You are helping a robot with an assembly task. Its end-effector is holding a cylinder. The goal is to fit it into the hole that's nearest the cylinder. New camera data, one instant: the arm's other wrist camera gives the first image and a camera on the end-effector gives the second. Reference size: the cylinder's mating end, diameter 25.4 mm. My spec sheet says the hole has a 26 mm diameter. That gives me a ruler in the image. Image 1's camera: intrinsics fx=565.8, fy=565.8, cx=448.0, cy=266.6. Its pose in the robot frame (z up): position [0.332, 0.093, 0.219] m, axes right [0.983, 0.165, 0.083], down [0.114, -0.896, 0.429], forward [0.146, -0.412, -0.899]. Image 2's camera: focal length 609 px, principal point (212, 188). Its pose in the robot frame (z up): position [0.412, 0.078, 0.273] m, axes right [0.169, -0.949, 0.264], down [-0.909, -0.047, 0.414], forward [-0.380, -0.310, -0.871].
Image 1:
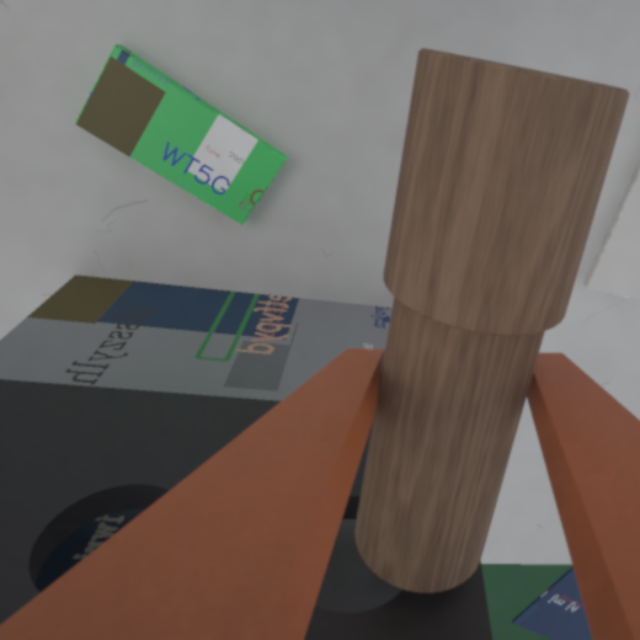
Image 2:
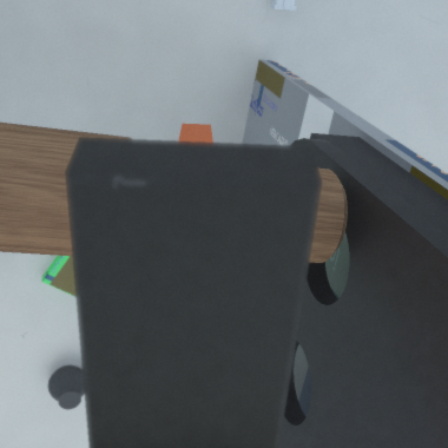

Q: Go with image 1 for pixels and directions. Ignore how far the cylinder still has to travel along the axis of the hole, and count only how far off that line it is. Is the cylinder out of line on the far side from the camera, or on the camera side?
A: On the far side from the camera, 1.9 mm.
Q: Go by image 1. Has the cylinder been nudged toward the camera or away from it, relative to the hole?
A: Away from it
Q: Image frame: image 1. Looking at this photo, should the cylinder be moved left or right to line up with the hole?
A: It should be moved left.
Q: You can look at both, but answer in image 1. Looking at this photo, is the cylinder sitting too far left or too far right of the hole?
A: It's sitting too far right.
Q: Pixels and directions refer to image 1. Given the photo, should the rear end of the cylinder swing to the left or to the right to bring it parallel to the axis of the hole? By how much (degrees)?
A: Left, 1°
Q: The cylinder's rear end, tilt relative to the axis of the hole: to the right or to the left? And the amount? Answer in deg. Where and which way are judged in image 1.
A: Right, 1°
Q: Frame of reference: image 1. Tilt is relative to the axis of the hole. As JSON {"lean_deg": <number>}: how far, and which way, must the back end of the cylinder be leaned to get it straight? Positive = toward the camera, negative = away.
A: {"lean_deg": 3}
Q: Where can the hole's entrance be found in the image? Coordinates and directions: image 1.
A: (351, 548)
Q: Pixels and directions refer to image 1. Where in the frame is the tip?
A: (418, 541)
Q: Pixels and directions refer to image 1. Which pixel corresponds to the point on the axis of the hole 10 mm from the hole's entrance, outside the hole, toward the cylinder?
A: (356, 511)
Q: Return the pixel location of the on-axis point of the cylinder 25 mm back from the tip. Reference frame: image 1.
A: (440, 439)
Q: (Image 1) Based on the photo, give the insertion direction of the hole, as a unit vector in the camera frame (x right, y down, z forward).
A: [-0.17, 0.90, 0.41]
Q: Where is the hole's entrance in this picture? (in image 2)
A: (325, 258)
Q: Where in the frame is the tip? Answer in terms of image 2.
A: (328, 216)
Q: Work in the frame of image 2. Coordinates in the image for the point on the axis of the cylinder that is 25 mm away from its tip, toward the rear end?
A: (240, 208)
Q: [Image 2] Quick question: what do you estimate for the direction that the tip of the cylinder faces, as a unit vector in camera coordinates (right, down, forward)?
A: [0.96, 0.09, 0.27]
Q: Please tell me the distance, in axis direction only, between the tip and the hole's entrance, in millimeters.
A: 2.4 mm
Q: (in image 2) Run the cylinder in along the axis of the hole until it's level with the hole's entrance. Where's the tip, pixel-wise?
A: (336, 216)
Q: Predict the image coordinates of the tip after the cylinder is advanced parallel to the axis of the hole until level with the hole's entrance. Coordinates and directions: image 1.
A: (416, 550)
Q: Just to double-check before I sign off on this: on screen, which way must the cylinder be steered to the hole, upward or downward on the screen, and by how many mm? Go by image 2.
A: Downward, 11.5 mm
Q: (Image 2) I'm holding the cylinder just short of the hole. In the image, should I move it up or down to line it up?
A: down
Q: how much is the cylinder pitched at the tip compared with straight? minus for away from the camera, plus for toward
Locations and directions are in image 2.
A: +2°
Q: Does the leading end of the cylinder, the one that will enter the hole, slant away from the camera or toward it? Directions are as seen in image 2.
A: toward
